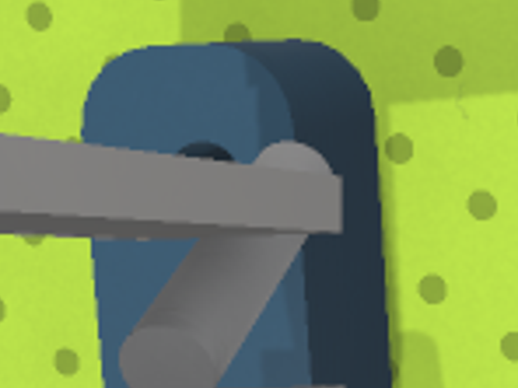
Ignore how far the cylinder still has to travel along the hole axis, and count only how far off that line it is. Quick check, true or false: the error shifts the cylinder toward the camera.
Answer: True

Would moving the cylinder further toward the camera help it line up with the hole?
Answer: No

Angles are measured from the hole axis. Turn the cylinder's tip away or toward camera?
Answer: toward

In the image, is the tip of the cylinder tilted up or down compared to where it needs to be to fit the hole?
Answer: up
